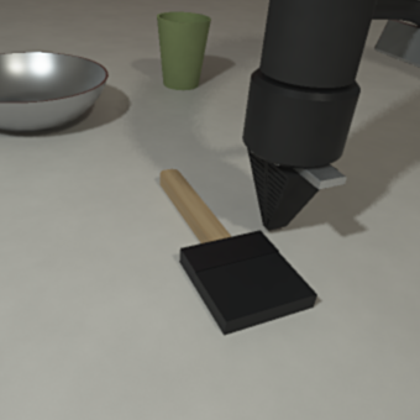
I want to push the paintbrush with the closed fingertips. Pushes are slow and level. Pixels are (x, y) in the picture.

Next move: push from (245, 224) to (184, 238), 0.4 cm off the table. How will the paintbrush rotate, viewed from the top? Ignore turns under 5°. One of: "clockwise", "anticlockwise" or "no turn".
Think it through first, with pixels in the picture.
In the picture, it goes mostly left.
The center of mass is at (223, 249).
The push's line passes above the center of mass.
Pushing left, above the center of mass, turns it counterclockwise.
Answer: anticlockwise
